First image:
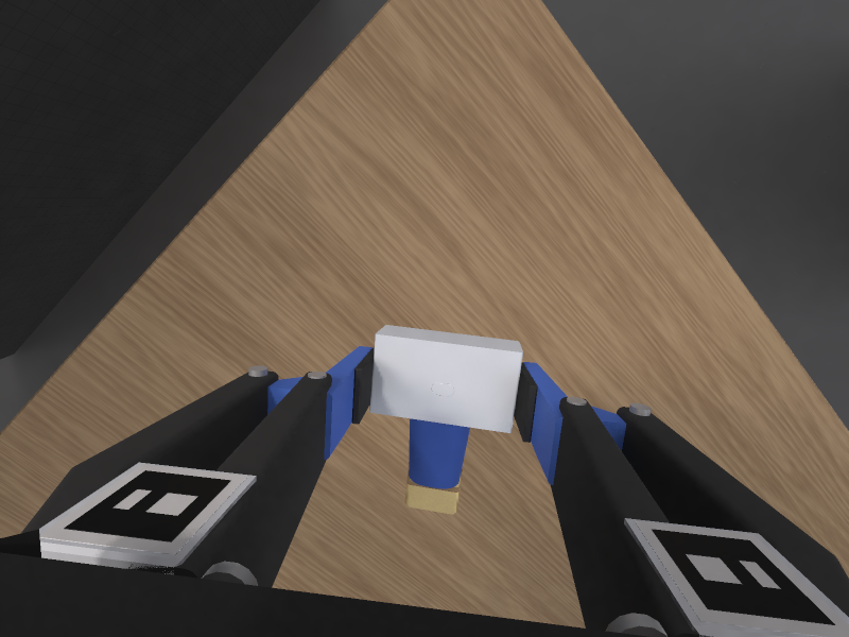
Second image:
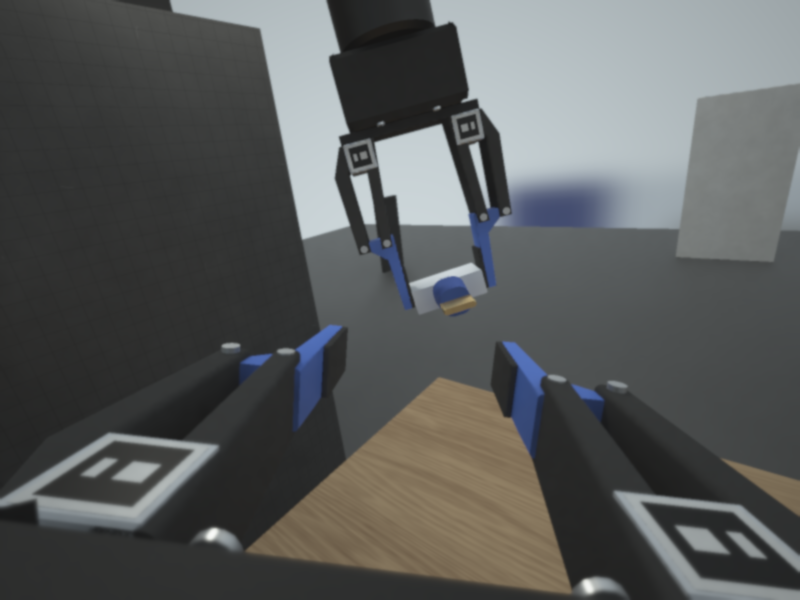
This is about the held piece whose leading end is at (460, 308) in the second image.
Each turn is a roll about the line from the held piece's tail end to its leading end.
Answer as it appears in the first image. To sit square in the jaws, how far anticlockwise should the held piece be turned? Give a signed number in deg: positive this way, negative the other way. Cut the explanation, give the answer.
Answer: 3

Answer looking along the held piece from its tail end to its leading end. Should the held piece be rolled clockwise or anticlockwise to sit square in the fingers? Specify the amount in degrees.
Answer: anticlockwise, 3°

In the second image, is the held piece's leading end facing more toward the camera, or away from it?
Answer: toward

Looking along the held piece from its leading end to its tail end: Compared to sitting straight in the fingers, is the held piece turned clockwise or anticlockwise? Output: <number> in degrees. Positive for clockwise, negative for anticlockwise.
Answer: -3
